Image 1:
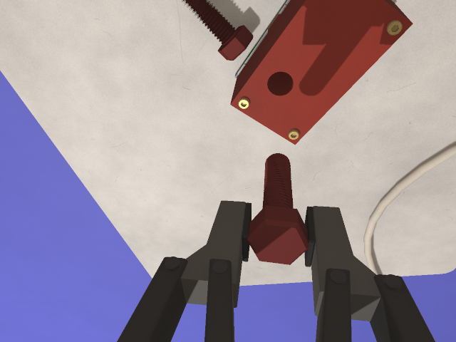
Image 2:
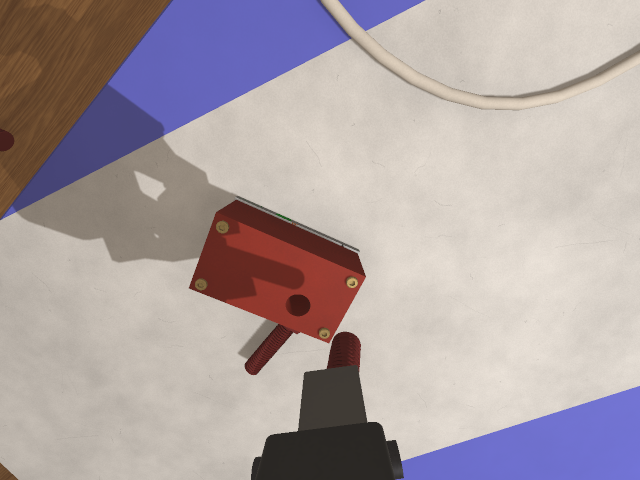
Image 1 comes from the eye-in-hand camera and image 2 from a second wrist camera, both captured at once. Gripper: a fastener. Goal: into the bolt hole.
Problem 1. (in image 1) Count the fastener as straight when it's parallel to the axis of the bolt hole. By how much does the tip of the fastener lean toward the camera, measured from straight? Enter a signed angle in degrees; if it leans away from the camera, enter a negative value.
-10°

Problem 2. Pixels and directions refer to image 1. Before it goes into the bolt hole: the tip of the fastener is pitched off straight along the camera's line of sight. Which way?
Away from the lens

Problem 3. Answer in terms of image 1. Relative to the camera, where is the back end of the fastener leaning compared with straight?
Toward the camera

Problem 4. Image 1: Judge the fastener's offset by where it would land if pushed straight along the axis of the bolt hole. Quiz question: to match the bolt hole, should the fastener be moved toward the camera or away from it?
Toward it

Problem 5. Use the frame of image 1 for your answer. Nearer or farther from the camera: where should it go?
nearer

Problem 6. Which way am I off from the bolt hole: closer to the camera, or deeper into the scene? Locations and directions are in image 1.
Deeper into the scene.
